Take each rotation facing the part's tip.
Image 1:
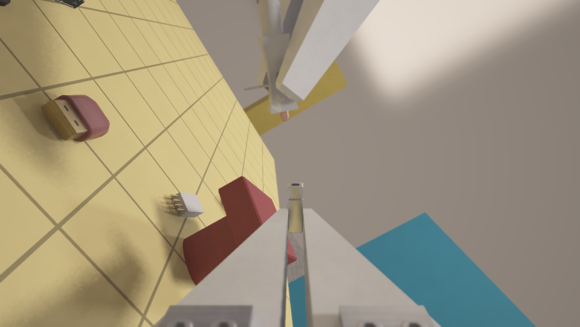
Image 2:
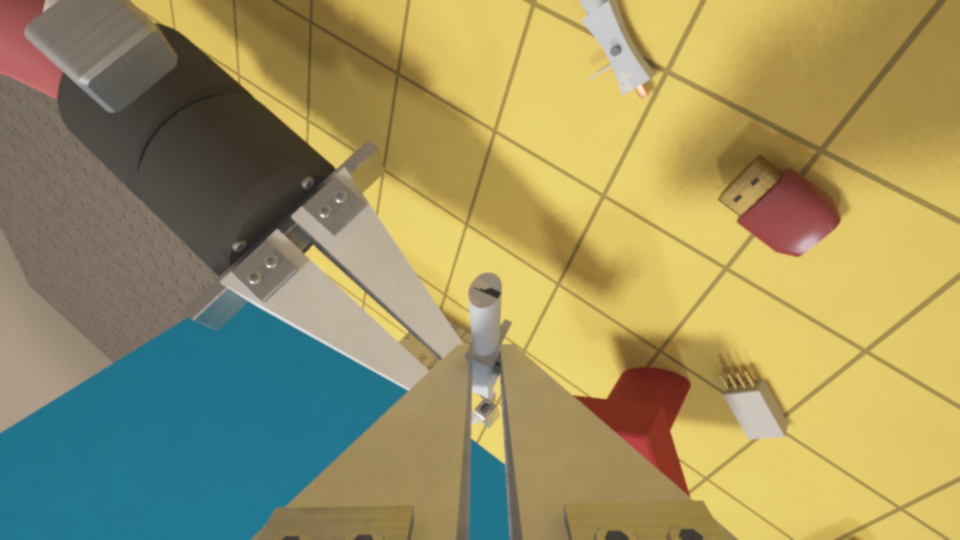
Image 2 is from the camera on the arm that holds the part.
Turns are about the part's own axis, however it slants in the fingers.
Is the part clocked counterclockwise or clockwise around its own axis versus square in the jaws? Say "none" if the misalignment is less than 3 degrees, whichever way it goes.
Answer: counterclockwise
